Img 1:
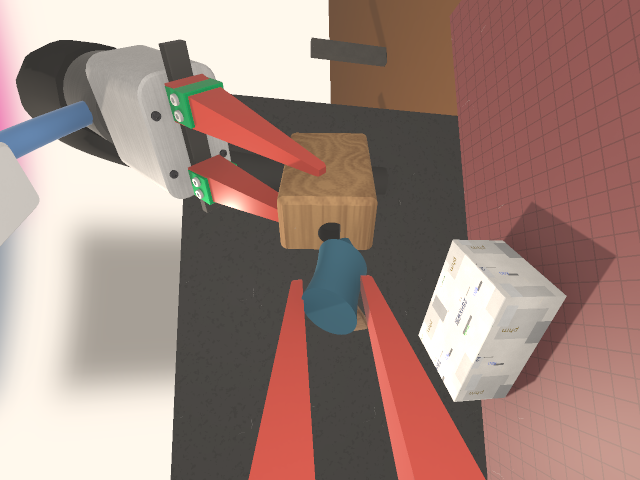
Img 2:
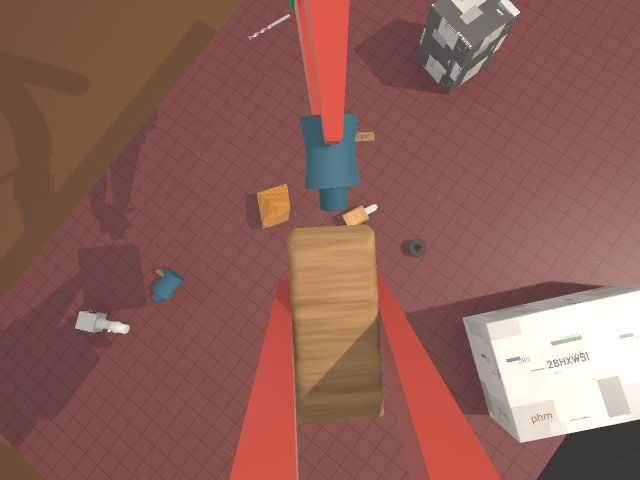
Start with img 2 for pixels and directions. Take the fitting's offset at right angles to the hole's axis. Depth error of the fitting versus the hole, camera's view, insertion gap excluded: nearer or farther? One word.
farther
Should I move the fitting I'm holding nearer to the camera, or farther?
I should move it nearer.
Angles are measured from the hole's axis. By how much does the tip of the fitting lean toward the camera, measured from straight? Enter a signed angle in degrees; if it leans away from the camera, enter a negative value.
-12°
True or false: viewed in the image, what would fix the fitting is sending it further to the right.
False
